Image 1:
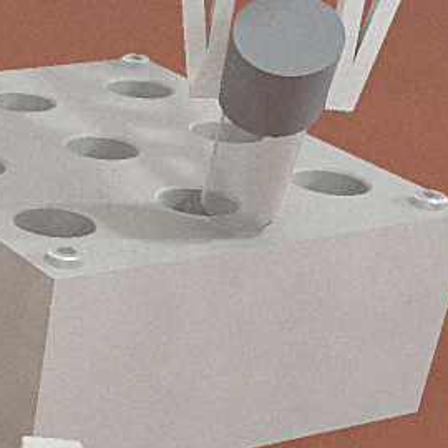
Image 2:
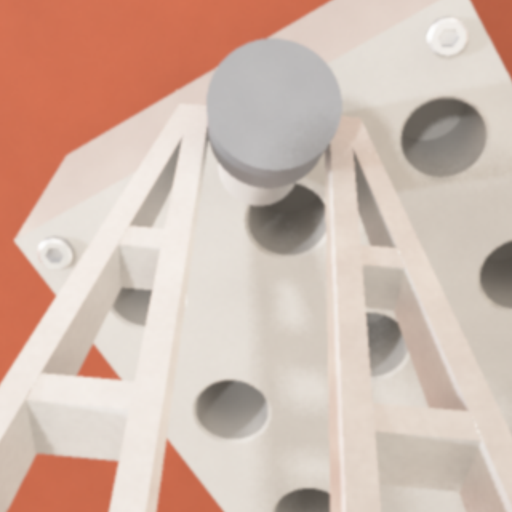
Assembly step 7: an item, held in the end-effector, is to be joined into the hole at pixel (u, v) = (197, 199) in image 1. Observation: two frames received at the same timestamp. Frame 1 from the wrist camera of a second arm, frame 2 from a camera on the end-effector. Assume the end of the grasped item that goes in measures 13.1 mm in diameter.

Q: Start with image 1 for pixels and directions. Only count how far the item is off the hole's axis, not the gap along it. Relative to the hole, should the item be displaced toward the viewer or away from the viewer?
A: Away from the viewer

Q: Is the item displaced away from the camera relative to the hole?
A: No

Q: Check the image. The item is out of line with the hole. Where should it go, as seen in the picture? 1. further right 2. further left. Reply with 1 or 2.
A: 2

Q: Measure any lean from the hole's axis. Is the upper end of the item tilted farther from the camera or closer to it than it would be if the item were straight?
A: closer
